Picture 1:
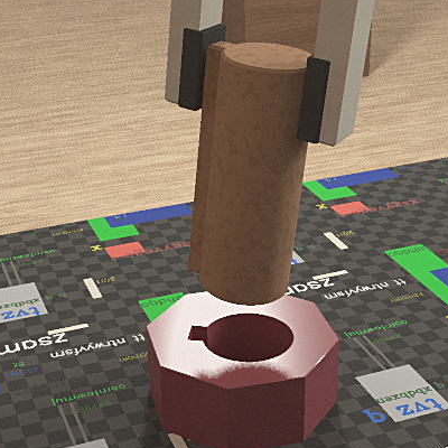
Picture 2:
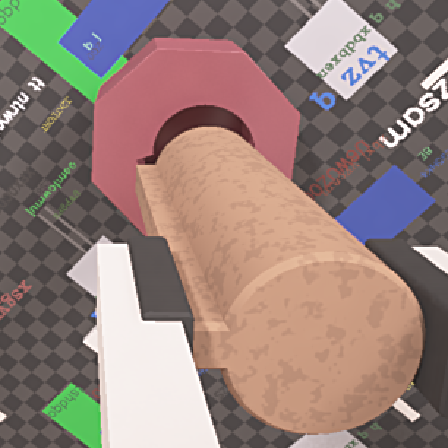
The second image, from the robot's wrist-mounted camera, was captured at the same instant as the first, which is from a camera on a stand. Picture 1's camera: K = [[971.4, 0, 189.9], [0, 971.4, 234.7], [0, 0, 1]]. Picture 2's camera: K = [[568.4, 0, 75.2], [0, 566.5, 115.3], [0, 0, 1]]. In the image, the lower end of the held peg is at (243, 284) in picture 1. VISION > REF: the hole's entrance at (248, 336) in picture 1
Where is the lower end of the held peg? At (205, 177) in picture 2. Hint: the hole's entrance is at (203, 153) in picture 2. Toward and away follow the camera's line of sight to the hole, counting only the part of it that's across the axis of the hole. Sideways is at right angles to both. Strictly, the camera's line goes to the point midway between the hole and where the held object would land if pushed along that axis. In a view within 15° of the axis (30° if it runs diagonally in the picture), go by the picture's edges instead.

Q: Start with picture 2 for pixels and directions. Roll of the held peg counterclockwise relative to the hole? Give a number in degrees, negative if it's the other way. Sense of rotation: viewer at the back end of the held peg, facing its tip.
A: -21

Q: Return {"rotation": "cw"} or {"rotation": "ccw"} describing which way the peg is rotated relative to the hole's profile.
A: {"rotation": "cw"}

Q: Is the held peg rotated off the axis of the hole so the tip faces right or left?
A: Left

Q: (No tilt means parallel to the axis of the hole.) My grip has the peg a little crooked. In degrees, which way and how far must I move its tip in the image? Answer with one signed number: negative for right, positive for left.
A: -6°

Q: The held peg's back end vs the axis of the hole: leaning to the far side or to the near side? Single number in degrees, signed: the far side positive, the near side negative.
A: -1

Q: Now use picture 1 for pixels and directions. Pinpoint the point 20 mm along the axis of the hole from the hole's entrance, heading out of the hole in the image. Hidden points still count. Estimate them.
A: (247, 297)

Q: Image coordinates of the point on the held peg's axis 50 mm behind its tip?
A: (255, 178)

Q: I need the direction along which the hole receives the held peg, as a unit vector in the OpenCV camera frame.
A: [0.03, 0.90, 0.44]

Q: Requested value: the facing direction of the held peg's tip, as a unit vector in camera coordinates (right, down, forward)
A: [-0.08, 0.89, 0.44]

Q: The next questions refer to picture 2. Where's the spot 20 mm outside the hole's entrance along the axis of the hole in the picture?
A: (209, 170)

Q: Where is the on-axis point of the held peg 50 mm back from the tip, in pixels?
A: (245, 234)

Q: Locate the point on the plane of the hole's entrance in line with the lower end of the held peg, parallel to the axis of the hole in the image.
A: (198, 154)

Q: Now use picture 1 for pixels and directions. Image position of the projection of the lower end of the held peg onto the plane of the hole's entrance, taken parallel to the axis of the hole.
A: (243, 335)

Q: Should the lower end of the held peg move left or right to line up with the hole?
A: Right

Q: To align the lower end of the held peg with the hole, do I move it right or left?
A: Right
